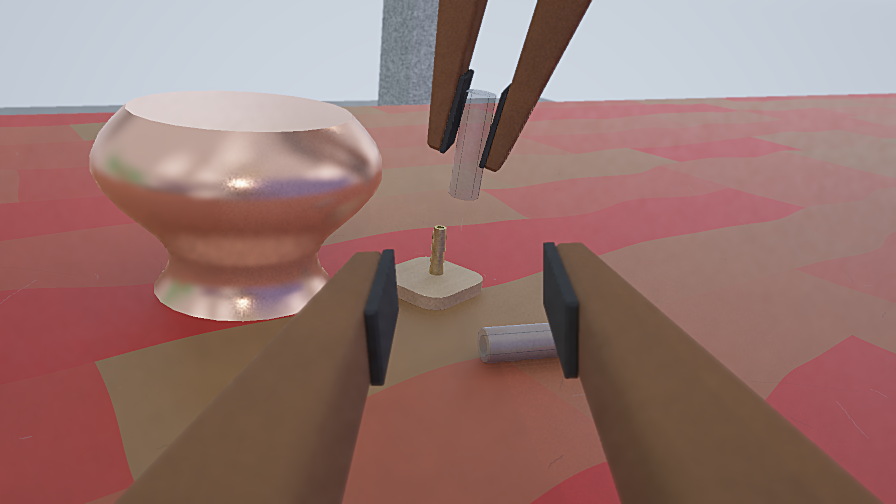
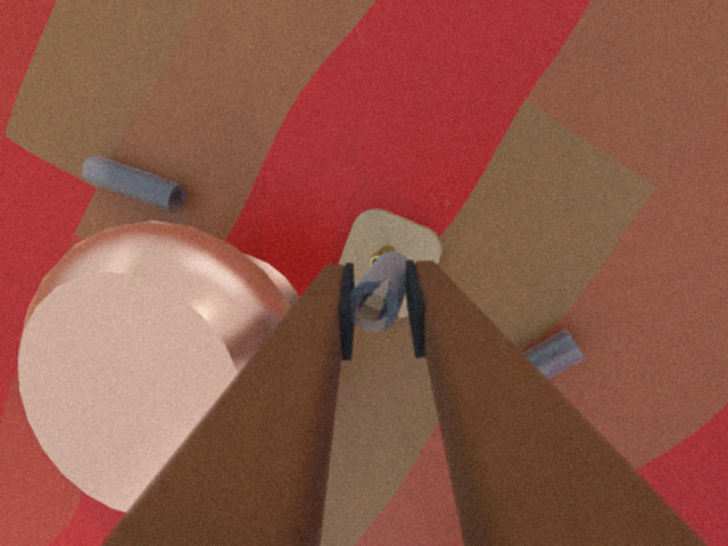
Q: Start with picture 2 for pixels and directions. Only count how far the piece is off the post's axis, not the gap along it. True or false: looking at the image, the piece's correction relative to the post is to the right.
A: False
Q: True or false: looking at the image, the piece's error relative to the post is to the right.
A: True
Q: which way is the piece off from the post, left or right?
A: right
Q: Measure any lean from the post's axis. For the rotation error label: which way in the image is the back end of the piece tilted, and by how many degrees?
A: Right, 4°
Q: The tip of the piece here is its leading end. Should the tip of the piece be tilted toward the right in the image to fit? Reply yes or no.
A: yes
